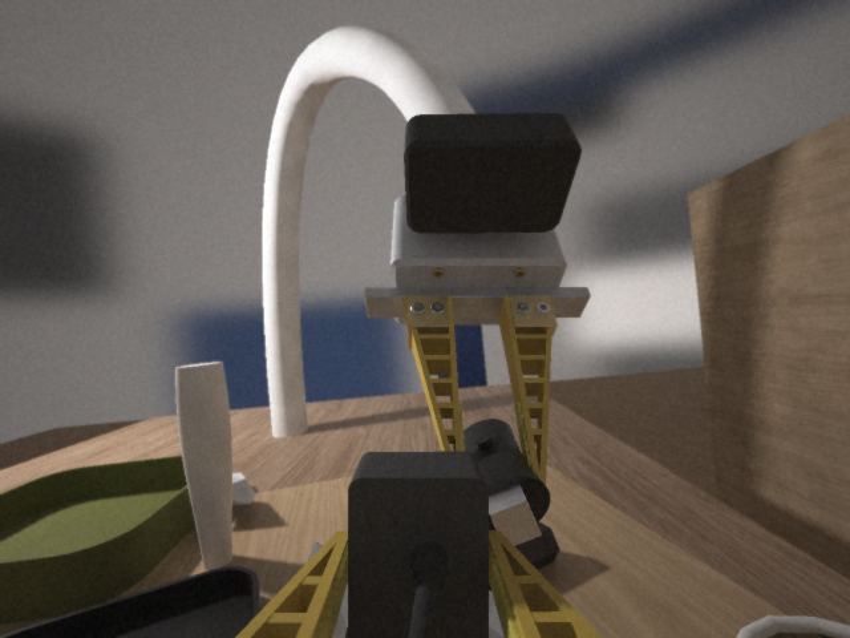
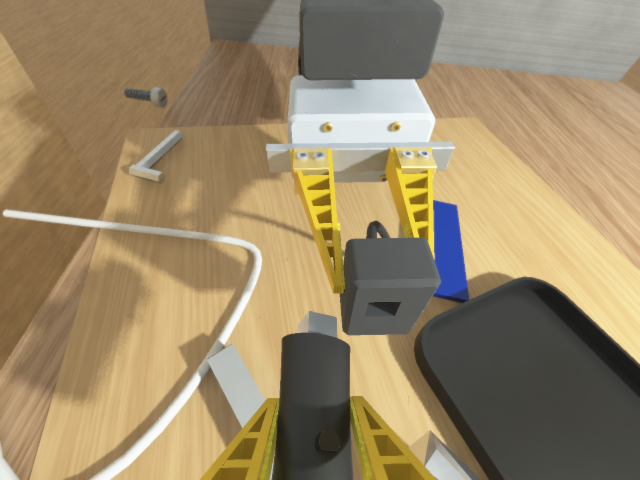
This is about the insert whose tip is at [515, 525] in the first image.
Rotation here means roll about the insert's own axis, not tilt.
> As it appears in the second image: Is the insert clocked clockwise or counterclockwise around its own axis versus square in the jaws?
Clockwise

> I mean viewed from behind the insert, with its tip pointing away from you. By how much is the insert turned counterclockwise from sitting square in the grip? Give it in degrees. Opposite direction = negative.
-24

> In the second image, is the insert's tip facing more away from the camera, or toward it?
Away

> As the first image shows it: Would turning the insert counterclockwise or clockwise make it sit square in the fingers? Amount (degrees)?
24 deg clockwise
